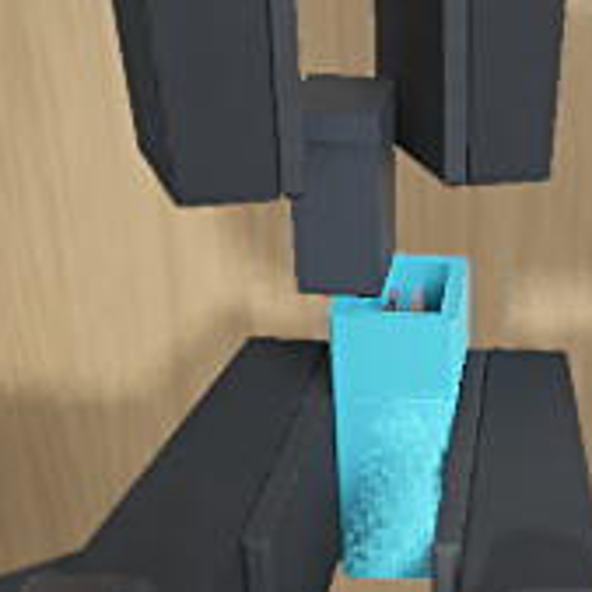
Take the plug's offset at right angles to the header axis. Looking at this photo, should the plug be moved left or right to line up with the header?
It should be moved right.

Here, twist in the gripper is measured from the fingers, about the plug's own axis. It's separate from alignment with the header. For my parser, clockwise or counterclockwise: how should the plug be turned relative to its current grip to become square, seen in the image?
counterclockwise

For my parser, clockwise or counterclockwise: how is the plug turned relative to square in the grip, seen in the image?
clockwise

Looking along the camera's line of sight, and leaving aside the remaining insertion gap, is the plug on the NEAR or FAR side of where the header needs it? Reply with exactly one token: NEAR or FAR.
FAR
